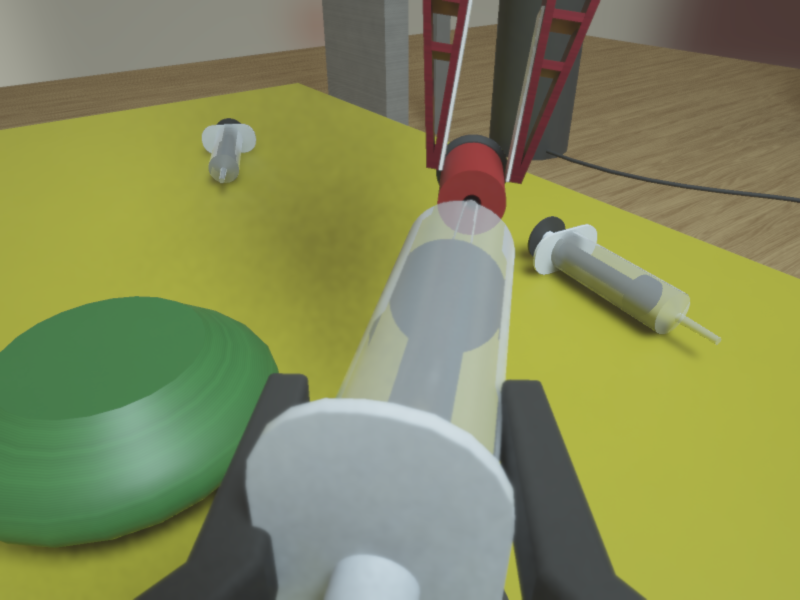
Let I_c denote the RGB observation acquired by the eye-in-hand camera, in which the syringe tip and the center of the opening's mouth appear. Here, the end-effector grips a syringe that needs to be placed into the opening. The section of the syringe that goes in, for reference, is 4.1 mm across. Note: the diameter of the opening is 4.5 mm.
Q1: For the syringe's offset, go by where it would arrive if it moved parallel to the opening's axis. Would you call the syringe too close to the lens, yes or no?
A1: Yes

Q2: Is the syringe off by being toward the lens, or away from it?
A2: Toward the lens, 1.8 mm.

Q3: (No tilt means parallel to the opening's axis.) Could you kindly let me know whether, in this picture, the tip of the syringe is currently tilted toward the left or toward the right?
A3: The tip is tilted toward the right.

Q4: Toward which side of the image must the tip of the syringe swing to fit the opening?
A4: Left
